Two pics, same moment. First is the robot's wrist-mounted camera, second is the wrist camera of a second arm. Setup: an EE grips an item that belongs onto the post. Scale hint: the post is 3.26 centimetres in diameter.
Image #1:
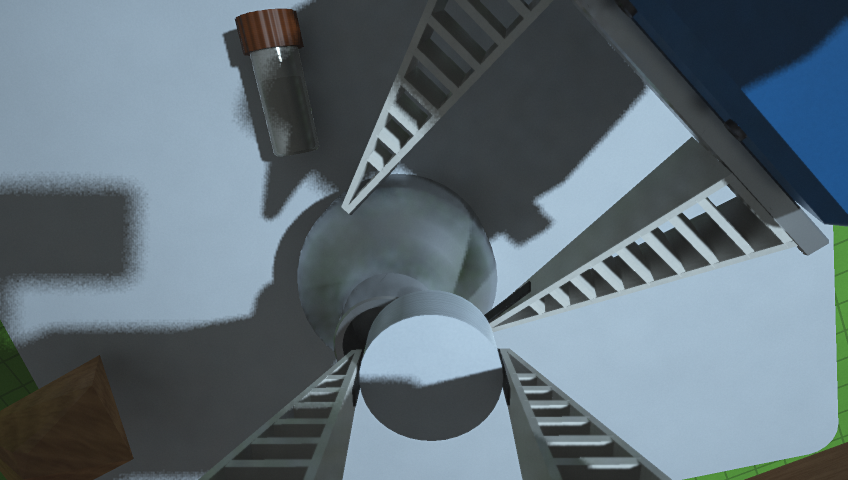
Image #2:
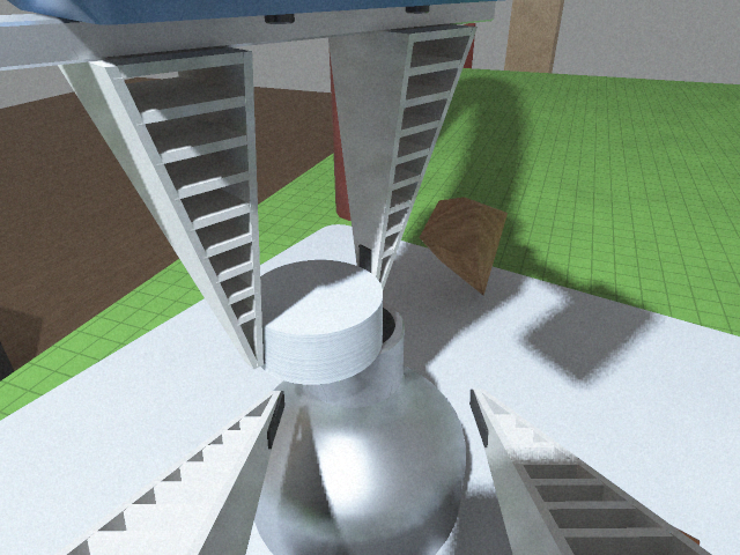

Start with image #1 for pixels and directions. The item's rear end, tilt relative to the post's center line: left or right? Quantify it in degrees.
0°
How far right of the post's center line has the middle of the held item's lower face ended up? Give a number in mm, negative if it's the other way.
13.1
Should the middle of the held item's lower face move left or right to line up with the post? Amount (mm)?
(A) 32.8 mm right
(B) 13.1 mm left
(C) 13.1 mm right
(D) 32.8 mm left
B
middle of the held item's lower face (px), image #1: (430, 349)
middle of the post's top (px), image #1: (387, 346)
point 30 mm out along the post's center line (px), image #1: (377, 408)
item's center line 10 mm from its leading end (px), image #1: (430, 366)
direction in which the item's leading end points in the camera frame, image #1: [0.01, -0.29, 0.96]
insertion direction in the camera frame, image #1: [0.01, -0.29, 0.96]
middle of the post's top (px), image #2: (352, 324)
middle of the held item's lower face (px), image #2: (317, 340)
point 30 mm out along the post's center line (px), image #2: (350, 238)
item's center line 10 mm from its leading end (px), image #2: (316, 312)
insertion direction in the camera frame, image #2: [0.00, 0.86, 0.52]
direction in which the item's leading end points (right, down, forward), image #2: [0.00, 0.86, 0.52]
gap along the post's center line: 0.1 mm
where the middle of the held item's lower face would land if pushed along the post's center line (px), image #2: (317, 340)
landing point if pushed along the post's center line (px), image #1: (430, 348)
